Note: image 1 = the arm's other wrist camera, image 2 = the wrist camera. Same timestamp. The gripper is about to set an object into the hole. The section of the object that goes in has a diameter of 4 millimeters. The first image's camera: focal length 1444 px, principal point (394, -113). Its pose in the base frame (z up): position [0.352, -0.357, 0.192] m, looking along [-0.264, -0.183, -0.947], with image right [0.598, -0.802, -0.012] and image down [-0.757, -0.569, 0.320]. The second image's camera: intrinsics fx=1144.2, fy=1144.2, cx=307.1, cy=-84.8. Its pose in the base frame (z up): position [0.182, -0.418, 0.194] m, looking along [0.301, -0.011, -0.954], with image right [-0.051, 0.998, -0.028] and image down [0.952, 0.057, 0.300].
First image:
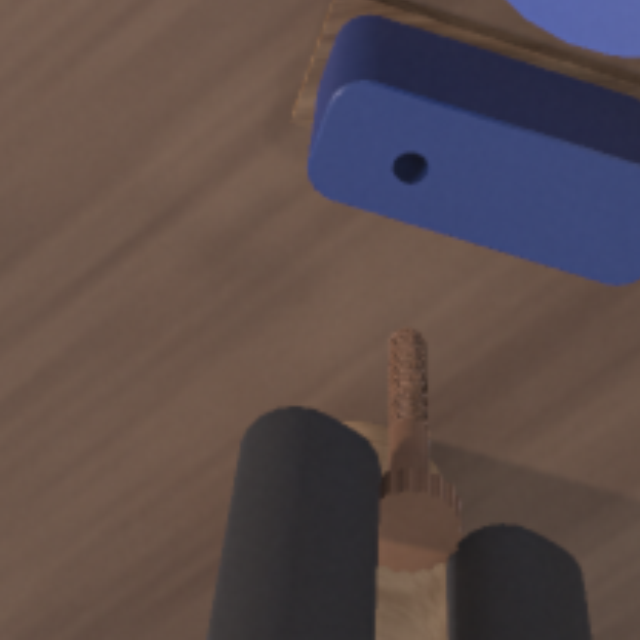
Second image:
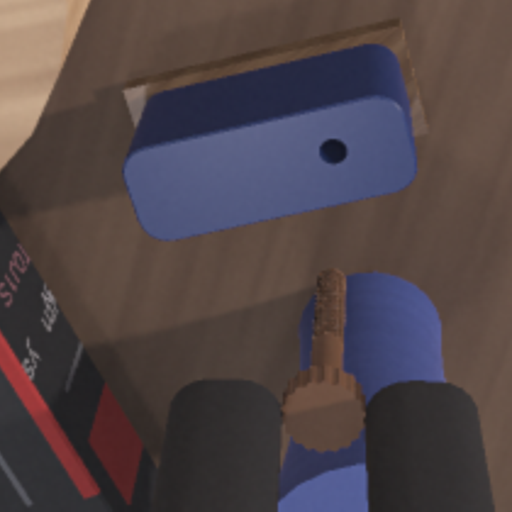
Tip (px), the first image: (407, 342)
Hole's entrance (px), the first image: (410, 168)
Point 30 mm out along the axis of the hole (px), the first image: (410, 304)
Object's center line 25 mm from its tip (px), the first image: (409, 520)
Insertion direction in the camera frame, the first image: [0.01, -0.32, 0.95]
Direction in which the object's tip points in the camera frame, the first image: [0.00, -0.35, 0.94]
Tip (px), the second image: (331, 280)
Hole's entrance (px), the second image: (333, 151)
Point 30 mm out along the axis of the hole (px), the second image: (331, 258)
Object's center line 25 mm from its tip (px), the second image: (323, 408)
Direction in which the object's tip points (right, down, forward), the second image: [0.06, -0.28, 0.96]
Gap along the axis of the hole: 36.0 mm
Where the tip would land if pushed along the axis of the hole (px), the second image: (333, 148)
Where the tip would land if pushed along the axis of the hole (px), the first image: (408, 171)
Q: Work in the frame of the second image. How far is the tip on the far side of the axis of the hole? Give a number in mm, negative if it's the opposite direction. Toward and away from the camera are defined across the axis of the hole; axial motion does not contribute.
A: -0.6
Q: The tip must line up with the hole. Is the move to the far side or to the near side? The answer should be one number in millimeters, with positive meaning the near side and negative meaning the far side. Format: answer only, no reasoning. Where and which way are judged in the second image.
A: -0.6
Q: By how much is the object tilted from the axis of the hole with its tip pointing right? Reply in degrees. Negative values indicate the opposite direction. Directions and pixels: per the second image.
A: 2
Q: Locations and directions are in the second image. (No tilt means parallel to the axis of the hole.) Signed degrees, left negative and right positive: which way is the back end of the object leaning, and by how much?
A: -2°
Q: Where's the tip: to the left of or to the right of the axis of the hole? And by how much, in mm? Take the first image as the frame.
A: Left, 0.3 mm
